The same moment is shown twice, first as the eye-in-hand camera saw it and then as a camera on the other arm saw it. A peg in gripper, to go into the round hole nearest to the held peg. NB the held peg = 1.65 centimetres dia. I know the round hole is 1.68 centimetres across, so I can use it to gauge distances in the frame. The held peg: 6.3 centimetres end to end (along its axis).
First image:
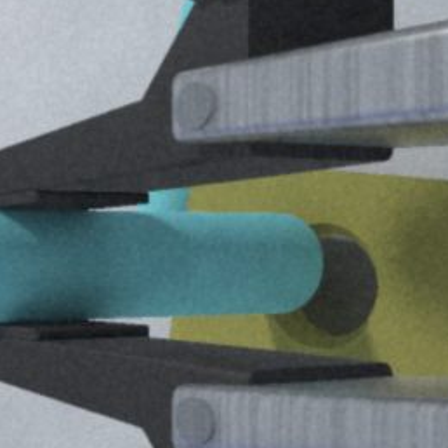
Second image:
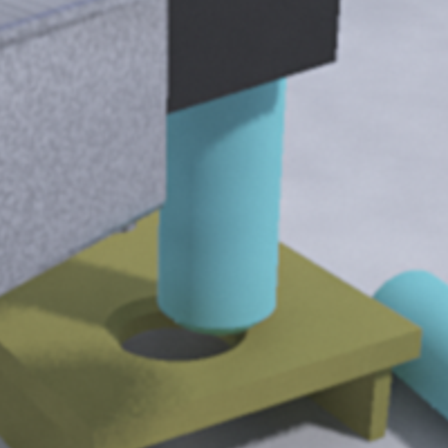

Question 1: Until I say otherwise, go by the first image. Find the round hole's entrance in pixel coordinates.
(319, 285)
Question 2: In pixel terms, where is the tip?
(286, 263)
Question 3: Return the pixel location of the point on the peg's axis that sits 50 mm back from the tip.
(26, 265)
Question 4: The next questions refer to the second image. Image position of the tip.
(216, 313)
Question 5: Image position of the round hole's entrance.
(176, 326)
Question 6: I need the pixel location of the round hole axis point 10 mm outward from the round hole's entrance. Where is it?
(177, 262)
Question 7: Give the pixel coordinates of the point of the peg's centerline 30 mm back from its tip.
(222, 111)
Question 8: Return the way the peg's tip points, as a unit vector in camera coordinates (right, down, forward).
[-0.04, 0.90, 0.44]
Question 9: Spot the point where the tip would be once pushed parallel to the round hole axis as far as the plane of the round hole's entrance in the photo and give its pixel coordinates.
(215, 326)
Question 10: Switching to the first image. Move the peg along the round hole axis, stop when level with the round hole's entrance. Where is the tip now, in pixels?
(296, 263)
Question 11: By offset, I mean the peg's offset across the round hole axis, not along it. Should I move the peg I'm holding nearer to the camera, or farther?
I should move it nearer.
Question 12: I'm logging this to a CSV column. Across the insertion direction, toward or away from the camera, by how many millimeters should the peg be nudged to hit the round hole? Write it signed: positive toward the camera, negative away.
4.1
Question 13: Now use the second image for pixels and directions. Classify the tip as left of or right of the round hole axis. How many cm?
Right, 0.56 cm
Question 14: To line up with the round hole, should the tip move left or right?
Left
